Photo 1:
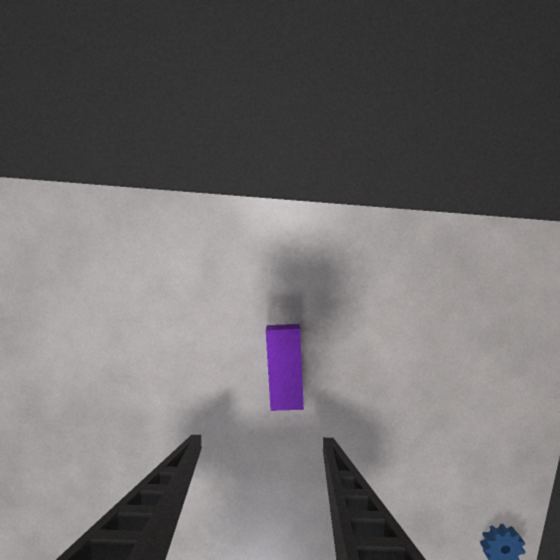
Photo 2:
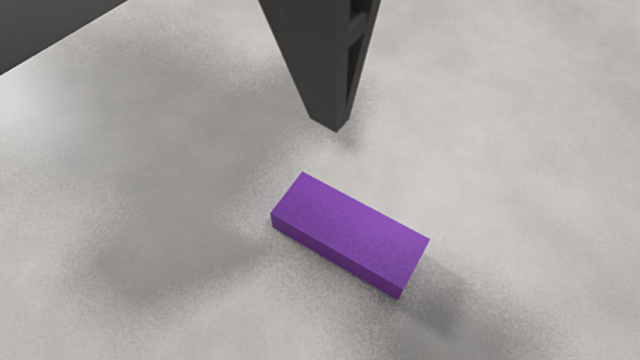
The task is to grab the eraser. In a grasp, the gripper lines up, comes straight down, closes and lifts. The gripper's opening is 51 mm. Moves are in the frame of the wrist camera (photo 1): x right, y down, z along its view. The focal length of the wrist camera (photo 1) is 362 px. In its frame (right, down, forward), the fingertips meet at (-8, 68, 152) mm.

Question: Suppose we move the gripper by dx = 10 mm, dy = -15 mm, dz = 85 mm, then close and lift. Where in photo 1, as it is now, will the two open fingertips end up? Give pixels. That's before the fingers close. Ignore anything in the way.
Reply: (244, 361) and (322, 362)

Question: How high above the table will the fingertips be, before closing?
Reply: 3 mm

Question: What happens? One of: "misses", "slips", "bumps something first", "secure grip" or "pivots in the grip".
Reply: secure grip

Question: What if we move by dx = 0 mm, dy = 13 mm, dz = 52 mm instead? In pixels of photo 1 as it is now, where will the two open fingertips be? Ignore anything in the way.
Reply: (221, 423) and (311, 425)

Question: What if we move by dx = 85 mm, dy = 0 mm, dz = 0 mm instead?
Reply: (404, 441) and (527, 444)

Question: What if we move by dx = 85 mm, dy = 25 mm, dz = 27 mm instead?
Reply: (384, 467) and (488, 469)

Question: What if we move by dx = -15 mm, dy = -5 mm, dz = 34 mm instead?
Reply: (186, 401) and (285, 403)

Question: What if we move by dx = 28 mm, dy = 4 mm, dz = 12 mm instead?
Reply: (268, 437) and (381, 439)

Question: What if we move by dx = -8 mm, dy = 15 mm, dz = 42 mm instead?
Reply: (203, 434) and (299, 436)

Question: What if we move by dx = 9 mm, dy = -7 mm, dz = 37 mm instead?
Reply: (233, 396) and (331, 397)

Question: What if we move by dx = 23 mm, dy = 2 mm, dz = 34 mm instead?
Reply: (261, 416) and (360, 418)
